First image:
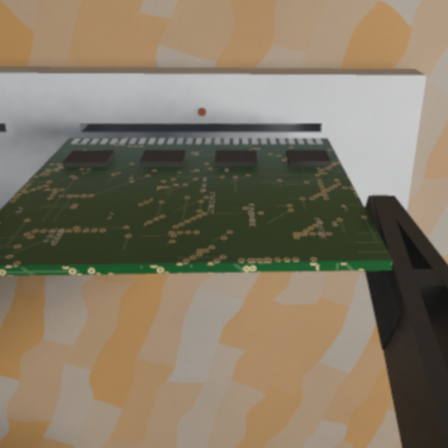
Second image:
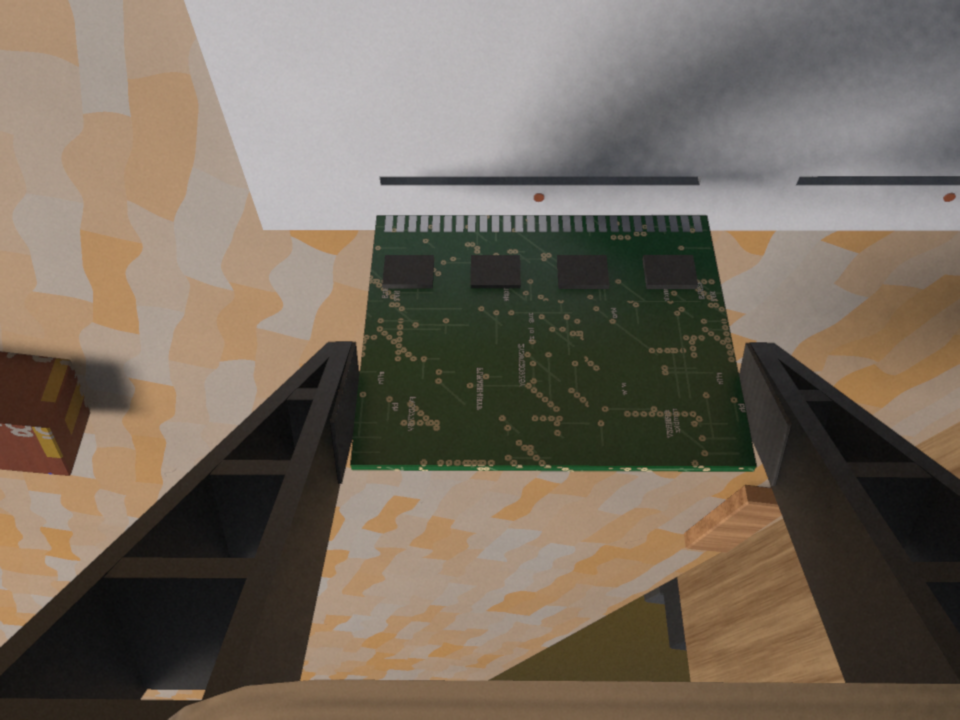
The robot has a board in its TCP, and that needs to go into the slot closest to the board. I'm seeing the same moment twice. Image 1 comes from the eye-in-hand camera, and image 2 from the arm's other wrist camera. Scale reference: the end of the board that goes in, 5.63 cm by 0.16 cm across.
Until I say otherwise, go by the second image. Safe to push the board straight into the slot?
Yes. It's lined up and straight, so guide it straight in.
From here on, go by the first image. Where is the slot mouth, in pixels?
[202, 127]
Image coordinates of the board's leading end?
[200, 141]
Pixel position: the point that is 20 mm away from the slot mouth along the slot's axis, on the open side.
[195, 159]
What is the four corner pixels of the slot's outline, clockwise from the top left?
[80, 123], [320, 123], [320, 131], [82, 131]
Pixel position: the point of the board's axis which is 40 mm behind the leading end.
[180, 238]
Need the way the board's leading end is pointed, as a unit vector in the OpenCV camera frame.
[-0.05, -0.36, 0.93]
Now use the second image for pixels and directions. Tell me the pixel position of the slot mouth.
[540, 180]
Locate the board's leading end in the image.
[541, 217]
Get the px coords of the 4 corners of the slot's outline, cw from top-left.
[380, 176], [700, 176], [698, 185], [382, 185]
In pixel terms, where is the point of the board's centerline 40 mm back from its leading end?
[550, 423]
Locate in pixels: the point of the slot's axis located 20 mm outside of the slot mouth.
[544, 268]
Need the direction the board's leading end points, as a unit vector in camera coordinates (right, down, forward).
[0.01, -0.84, 0.55]
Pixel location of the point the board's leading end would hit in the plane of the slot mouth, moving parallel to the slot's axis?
[539, 180]
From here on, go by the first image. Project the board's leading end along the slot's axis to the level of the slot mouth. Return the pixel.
[202, 128]
